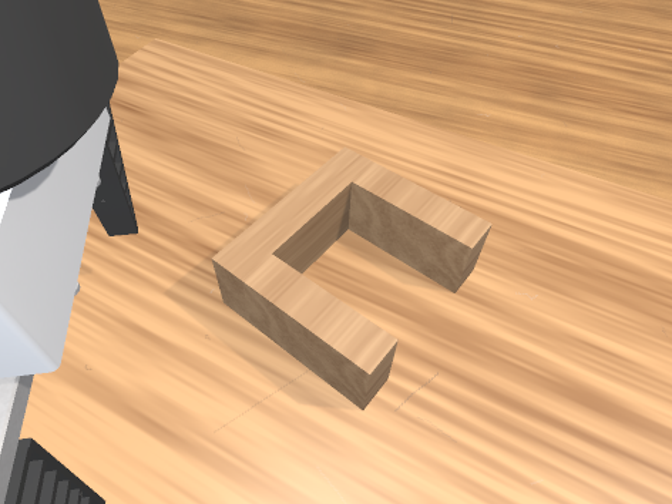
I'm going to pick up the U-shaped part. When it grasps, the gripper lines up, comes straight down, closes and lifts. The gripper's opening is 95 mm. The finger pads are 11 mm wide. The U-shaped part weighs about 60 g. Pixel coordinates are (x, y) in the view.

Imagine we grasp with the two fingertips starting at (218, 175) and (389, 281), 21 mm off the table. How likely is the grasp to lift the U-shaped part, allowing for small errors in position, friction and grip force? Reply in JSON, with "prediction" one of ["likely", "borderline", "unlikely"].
{"prediction": "likely"}
